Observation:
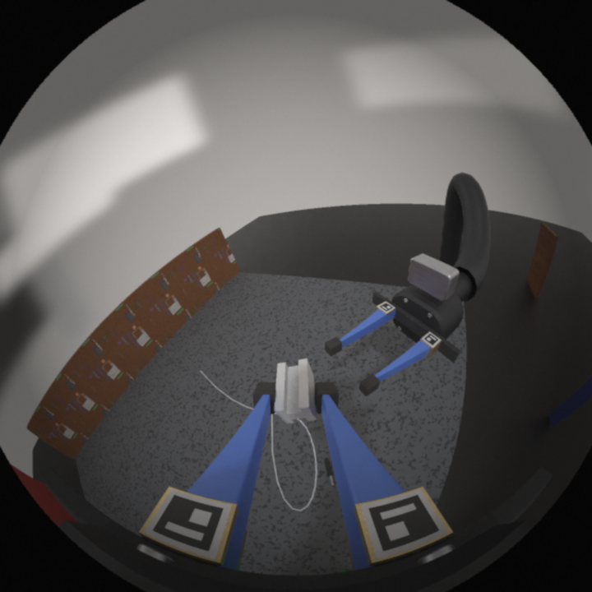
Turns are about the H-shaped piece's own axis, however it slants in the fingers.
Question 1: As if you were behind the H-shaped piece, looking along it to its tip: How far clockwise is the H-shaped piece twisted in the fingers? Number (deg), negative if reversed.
-16.3
